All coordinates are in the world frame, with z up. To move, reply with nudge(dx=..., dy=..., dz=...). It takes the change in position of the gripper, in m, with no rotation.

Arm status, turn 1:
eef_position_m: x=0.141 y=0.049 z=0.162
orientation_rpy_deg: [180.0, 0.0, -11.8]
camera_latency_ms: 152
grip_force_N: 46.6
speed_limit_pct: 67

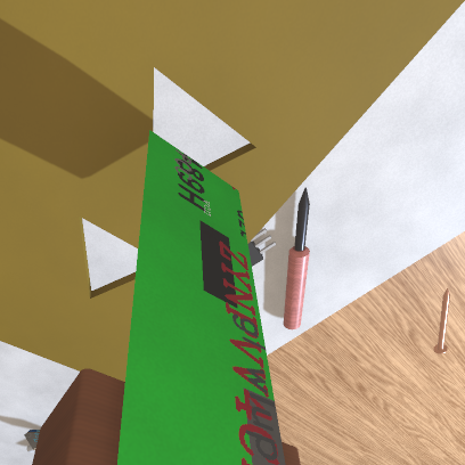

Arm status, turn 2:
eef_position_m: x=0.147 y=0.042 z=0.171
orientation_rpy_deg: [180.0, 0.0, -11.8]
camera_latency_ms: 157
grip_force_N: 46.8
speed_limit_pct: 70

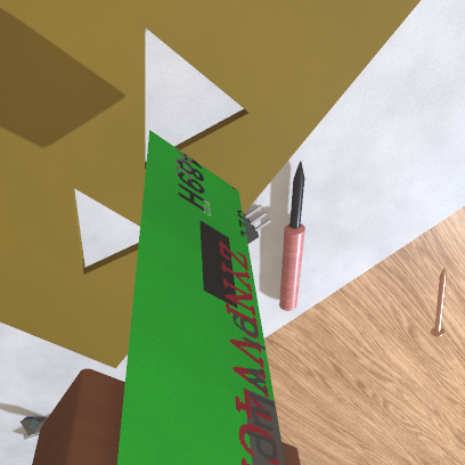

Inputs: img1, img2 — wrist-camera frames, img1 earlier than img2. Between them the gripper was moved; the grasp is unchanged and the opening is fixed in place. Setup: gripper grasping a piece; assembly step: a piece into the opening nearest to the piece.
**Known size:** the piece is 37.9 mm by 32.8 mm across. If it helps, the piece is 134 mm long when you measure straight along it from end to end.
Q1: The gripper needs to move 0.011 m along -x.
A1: nudge(dx=-0.011, dy=0.000, dz=0.000)
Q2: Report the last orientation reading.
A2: [180.0, 0.0, -11.8]
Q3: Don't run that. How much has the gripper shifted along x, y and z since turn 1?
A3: x=0.006 y=-0.007 z=0.009
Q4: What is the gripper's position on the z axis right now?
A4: 0.171
